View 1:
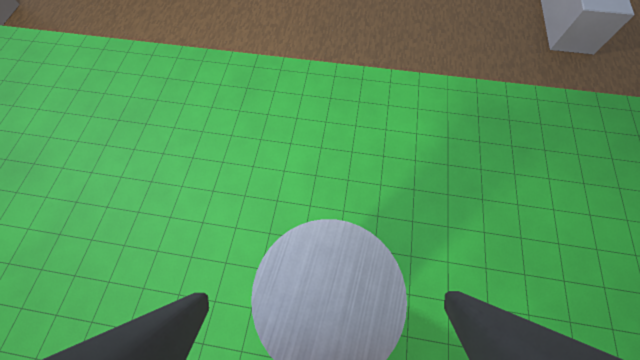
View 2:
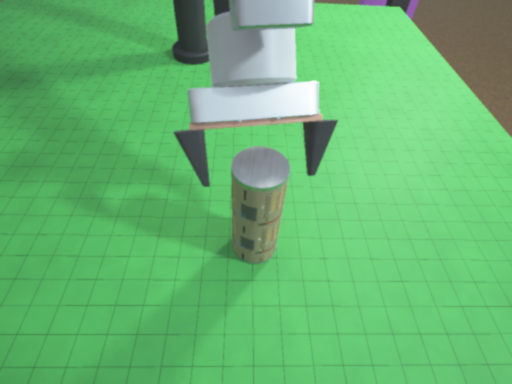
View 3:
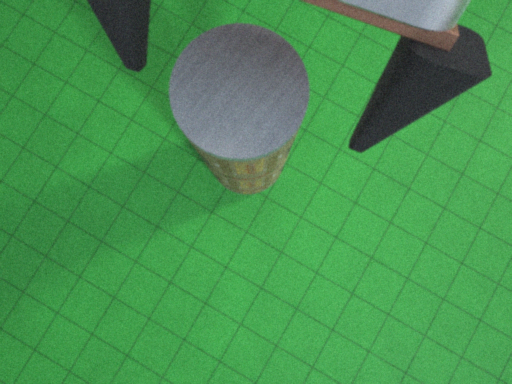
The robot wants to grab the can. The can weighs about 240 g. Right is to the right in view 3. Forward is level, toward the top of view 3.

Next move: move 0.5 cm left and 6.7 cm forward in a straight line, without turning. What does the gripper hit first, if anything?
Nothing
